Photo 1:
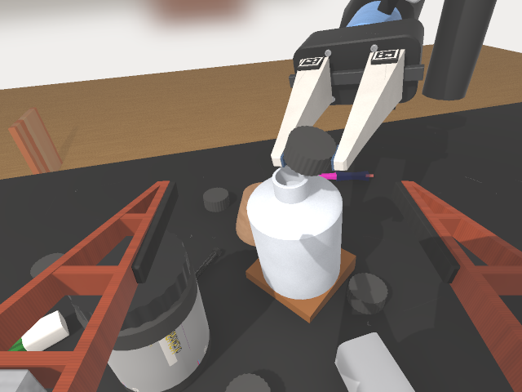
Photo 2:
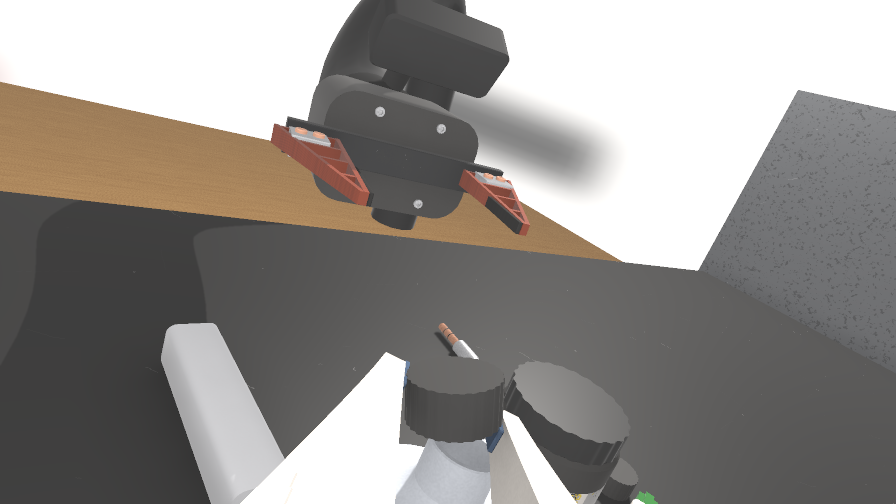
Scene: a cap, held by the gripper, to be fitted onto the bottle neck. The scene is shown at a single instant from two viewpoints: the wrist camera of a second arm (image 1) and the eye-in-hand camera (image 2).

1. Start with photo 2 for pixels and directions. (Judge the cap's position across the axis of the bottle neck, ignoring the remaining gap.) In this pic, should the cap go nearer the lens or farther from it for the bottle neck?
Farther
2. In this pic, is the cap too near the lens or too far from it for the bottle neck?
Too near
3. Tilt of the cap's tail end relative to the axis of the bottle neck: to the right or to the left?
Left
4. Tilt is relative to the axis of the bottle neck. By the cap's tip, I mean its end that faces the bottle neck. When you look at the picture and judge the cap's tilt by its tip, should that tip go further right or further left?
The tip should go further left.
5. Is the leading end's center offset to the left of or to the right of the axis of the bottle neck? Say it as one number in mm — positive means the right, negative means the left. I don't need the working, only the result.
-6.8
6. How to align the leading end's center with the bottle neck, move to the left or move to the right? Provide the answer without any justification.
Right
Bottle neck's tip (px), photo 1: [290, 175]
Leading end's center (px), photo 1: [306, 158]
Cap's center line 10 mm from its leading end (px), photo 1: [311, 145]
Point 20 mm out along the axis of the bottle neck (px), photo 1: [287, 147]
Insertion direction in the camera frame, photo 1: [0.15, 0.73, 0.67]
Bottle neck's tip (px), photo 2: [466, 447]
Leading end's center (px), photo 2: [453, 417]
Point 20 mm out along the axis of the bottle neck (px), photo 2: [494, 387]
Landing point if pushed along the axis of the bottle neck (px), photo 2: [440, 447]
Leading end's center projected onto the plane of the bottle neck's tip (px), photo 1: [306, 171]
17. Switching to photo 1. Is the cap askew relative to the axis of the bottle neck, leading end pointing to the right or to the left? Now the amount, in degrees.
Left, 19°
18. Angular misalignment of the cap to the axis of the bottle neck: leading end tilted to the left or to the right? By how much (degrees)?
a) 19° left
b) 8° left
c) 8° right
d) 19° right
a
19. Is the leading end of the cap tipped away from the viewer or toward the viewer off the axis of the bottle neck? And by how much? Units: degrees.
Away, 9°
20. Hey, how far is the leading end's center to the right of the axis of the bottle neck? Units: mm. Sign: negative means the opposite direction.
+9.8
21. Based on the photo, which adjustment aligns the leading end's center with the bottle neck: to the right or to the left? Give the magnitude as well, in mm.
Left, 9.8 mm
